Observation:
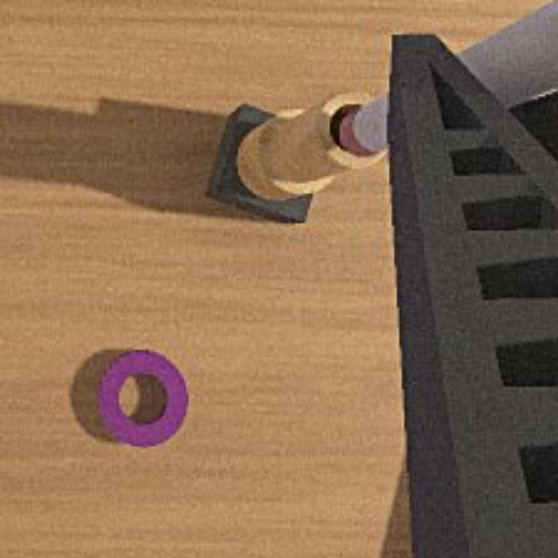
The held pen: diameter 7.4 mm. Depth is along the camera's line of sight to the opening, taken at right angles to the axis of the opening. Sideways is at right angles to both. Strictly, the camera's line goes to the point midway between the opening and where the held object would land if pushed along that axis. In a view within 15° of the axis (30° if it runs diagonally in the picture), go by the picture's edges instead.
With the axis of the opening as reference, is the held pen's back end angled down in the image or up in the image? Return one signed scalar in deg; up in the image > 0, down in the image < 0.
1

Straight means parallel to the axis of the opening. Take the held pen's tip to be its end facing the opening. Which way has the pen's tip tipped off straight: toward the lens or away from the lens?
Away from the lens, by 2°.

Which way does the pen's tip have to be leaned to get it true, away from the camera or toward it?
Toward
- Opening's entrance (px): (354, 128)
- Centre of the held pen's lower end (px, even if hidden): (360, 134)
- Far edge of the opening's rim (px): (376, 119)
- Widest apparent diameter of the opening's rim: 52 px
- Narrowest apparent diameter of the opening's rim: 48 px
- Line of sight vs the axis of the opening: 16°
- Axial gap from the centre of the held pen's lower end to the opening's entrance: 3.0 mm
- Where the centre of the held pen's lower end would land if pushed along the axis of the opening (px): (356, 136)
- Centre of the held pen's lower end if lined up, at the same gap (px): (358, 126)
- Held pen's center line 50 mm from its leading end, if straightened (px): (469, 92)
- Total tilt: 2°
